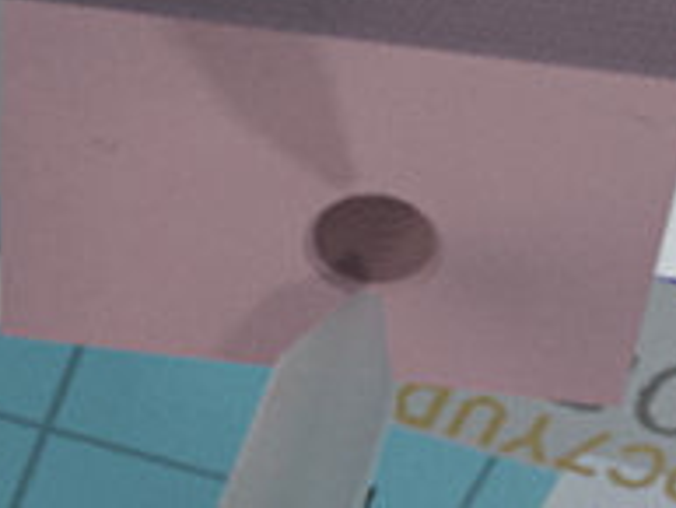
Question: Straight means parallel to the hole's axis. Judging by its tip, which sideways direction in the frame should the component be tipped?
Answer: Left

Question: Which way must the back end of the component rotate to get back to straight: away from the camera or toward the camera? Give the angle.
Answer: Toward the camera, 3°

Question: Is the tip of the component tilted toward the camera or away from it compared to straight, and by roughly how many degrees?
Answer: Toward the camera, 3°
